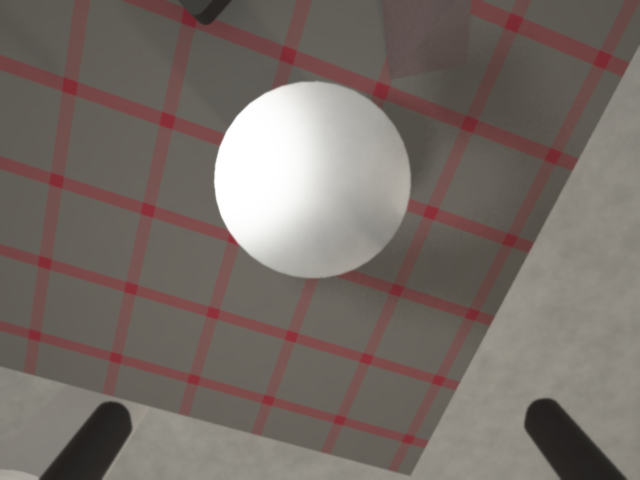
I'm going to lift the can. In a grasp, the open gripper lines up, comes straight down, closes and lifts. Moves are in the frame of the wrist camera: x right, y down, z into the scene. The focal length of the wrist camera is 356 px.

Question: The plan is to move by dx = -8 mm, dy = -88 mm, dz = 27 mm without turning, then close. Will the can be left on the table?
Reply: Yes.
